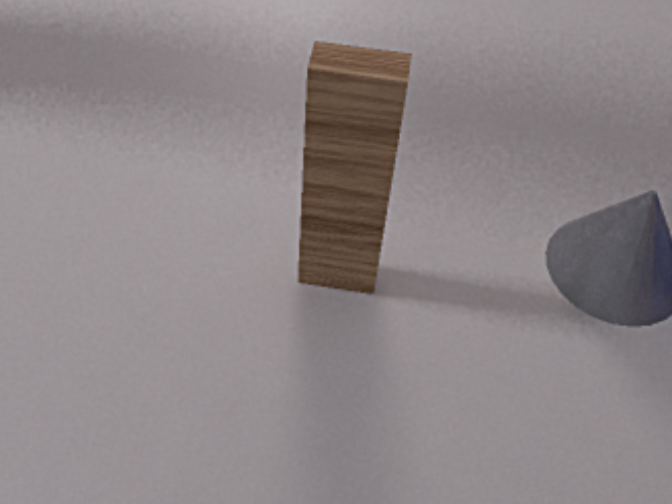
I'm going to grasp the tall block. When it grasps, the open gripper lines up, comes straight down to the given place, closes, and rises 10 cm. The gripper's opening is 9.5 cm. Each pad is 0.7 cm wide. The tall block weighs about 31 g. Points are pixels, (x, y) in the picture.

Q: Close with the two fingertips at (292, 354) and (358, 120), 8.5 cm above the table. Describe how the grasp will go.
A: A finger hits the tall block on the way in.
